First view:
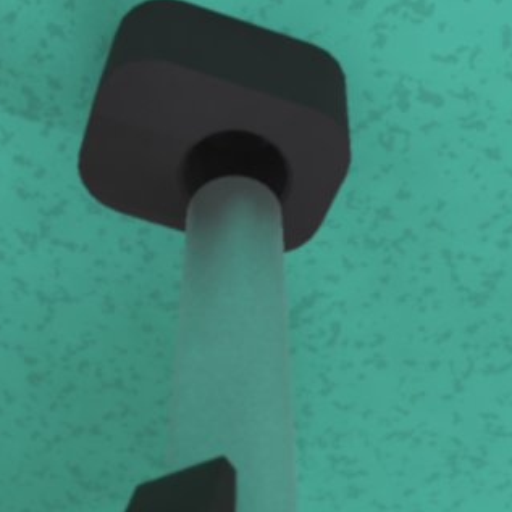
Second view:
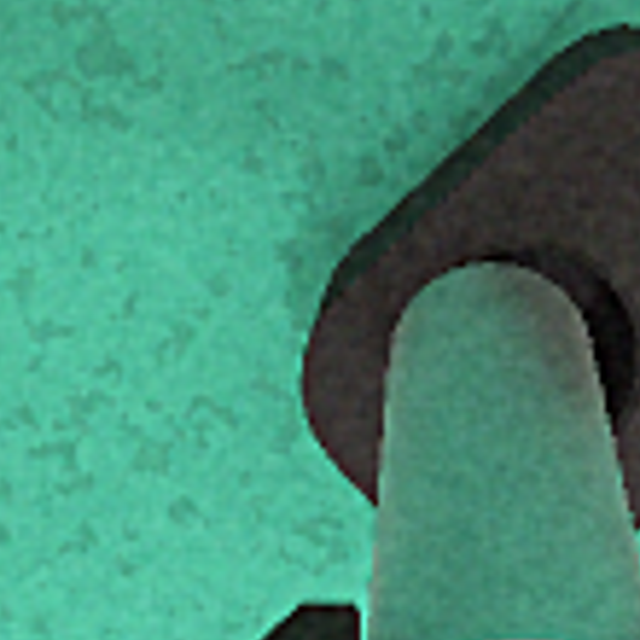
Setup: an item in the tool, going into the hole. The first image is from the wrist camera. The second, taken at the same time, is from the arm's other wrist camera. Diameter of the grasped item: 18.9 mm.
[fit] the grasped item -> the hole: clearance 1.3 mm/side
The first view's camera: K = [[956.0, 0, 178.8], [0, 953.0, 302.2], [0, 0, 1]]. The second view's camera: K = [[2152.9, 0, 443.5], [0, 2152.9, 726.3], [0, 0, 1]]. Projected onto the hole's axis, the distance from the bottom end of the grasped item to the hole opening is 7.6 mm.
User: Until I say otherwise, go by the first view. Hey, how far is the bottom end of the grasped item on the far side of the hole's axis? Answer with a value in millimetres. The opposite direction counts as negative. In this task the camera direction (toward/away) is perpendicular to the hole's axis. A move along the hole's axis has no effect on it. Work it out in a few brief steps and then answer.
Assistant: The first view: leading end at [234, 216], hole at [234, 179]
The second view: leading end at [490, 363], hole at [527, 362]
Let g be the gap along the axis, d the offset away from the first view's camera, and s the offset to the right in the first view
s ≈ 0.7 mm
In the first view it looks 7.5 mm out along the axis: 0.55 g + 0.83 d = 7.5
In the second view it looks -0.3 mm out along the axis: 0.22 g - 0.63 d + 0.75 s = -0.3
Solving: g = 7.6 mm, d = 4.0 mm
So: 4.0

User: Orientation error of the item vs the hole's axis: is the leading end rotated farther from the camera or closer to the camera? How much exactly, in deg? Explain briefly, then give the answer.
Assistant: If it were straight, the item would be seen about 36° from end-on
It's seen about 34° from end-on
Its rear end leans 36 - 34 = 2° closer to the camera, so its leading end points farther from the camera
So: farther, 2 degrees

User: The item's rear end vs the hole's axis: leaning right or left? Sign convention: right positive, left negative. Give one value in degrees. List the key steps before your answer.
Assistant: Leading end at [234, 216]
50 mm back along its center line: [231, 390]
If it were straight, that would be at [217, 397]
The difference has a component of 13.3 px right
At about 6.24 px/mm, that's 13.3 / 6.24 = 2.1 mm
Its rear end leans asin(2.1 / 50) = 2° that way, so its leading end points left
So: 2
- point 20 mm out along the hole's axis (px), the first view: [228, 237]
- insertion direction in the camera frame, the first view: [0.10, -0.65, 0.75]
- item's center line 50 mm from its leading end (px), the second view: [504, 556]
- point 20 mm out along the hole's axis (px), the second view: [533, 412]
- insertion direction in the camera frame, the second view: [0.01, -0.38, 0.93]
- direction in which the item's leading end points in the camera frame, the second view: [0.00, -0.43, 0.90]
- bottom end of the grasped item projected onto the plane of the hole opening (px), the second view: [490, 346]
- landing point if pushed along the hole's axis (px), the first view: [236, 194]
